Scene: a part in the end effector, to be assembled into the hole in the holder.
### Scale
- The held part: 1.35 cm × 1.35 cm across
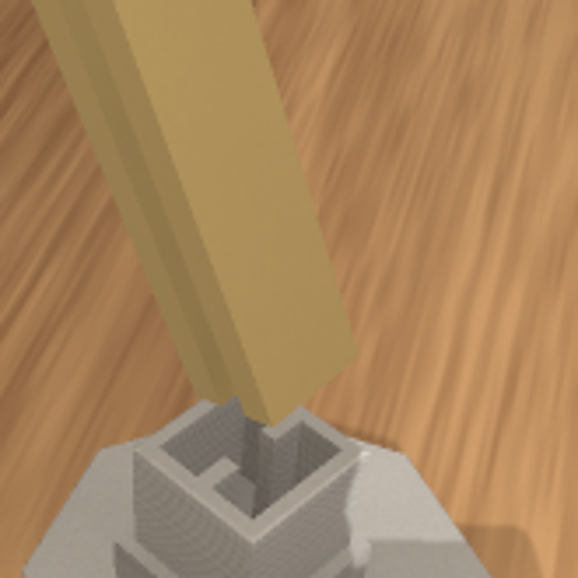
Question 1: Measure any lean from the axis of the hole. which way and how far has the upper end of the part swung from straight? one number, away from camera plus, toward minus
+9°

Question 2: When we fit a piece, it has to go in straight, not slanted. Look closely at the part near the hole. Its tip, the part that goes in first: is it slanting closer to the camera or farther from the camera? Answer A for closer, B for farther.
A

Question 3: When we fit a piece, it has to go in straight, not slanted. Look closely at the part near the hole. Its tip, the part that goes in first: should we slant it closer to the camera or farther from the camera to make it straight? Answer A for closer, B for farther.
B

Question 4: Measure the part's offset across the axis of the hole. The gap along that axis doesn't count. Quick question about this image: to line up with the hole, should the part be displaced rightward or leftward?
It should be displaced leftward.

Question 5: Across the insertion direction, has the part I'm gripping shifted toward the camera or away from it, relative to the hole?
It has shifted away from the camera.

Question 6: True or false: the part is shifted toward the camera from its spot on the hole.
False

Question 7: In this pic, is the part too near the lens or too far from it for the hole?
Too far

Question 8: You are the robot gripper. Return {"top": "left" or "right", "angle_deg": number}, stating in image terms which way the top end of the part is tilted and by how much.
{"top": "left", "angle_deg": 21}

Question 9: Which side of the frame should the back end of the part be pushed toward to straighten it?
Right
